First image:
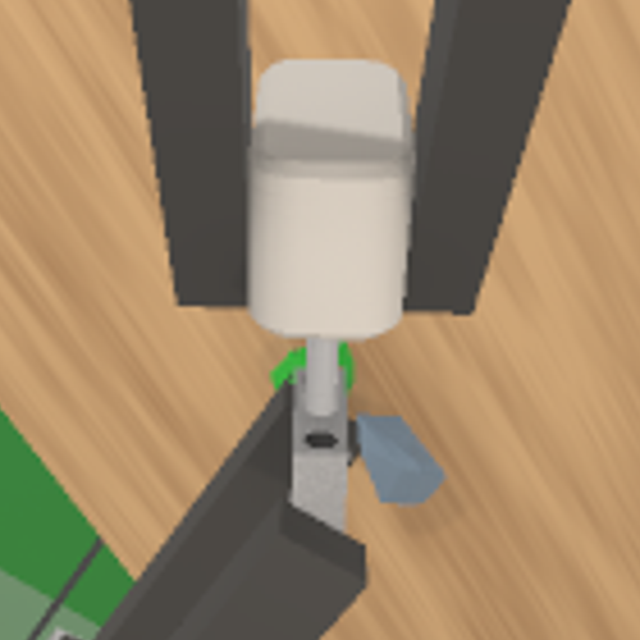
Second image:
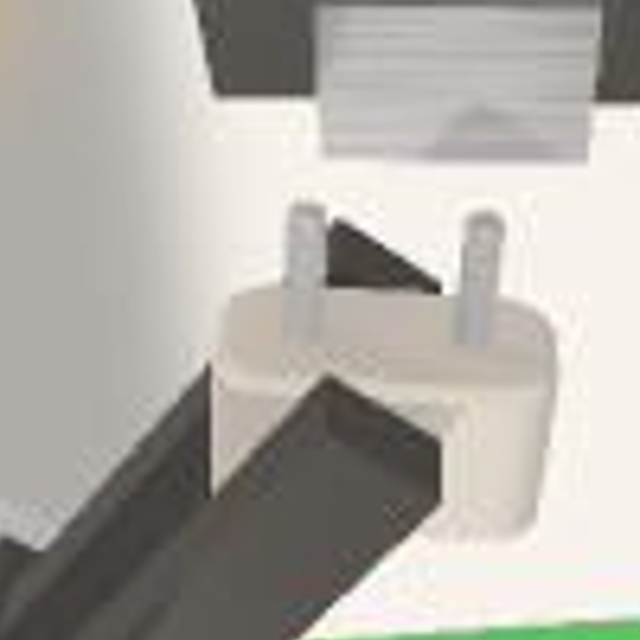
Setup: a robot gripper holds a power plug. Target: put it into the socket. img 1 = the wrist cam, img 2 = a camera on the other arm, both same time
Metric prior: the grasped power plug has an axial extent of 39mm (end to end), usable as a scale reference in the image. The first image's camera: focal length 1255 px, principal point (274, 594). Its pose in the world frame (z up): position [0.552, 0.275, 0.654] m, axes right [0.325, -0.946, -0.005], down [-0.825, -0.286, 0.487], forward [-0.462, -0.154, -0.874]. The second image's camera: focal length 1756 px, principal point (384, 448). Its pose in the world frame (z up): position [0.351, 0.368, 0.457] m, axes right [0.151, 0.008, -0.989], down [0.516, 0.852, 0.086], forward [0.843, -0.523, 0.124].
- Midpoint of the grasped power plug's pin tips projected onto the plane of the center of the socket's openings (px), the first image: (318, 427)
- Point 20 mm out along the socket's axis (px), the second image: (448, 299)
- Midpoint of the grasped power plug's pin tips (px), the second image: (396, 214)
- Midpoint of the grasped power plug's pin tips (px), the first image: (320, 375)
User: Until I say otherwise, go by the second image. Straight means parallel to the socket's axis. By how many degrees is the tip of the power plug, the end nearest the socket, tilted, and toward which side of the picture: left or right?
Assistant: 3° to the right
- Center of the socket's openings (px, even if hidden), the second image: (453, 141)
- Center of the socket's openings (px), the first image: (320, 408)
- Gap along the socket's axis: 8.8 mm
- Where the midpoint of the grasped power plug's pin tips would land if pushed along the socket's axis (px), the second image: (397, 142)
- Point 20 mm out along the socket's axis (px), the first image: (325, 287)
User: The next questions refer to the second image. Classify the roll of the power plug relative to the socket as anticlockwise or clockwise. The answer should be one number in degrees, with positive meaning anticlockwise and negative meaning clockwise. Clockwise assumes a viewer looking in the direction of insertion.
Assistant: -1
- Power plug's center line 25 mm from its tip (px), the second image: (382, 397)
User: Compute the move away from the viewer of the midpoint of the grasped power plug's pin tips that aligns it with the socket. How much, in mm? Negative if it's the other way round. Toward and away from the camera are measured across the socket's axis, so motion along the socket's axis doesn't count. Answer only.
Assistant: 0.4
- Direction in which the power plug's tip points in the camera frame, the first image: [-0.02, 0.75, 0.66]
